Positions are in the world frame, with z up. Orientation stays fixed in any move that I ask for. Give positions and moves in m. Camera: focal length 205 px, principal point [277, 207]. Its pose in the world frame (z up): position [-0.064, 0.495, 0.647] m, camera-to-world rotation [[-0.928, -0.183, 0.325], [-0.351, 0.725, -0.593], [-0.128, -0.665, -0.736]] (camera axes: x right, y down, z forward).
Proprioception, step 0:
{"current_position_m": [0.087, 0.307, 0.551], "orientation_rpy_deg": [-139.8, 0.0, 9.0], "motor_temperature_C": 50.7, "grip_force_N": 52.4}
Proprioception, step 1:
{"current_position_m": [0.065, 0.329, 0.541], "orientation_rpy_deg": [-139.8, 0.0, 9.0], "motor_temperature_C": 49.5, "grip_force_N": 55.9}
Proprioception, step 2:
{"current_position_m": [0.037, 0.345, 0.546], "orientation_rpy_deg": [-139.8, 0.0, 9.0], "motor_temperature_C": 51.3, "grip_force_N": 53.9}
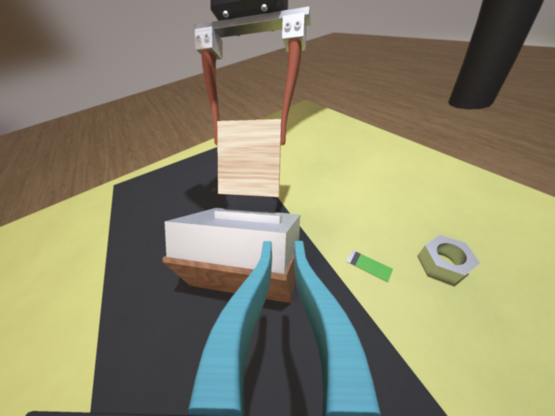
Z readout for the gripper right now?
0.546 m
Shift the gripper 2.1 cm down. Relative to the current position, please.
[0.000, 0.000, -0.021]
